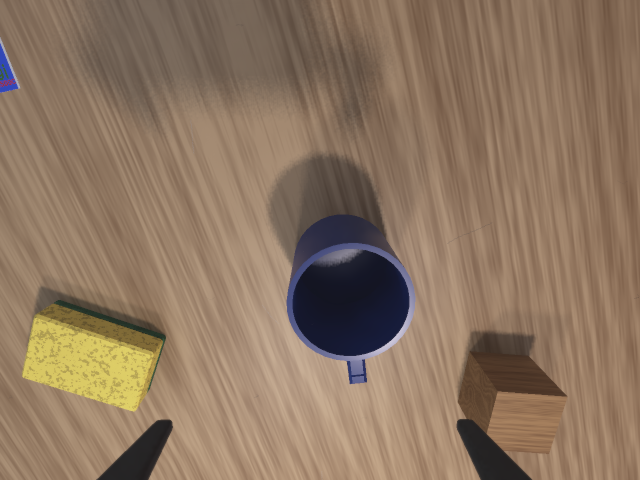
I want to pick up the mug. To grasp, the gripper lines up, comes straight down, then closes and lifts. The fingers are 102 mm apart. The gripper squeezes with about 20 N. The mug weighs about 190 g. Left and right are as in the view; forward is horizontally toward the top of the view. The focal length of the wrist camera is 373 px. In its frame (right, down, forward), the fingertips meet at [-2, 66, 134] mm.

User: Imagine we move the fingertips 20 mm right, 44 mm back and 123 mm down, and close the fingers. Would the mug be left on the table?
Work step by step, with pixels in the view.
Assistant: Open fingertips: [272, 345] and [416, 345]
Their height above the table: 50 mm
Way in: clear.
The fingers overlap it by 17 mm from their tips.
Width at the pads: 12 mm
Once gripped, the pads press on it head-on.
Weight: about 190 g
Center of mass: [346, 284], 40 mm horizontally from the middle of where it's gripped
The pads can hold that.
Answer: No
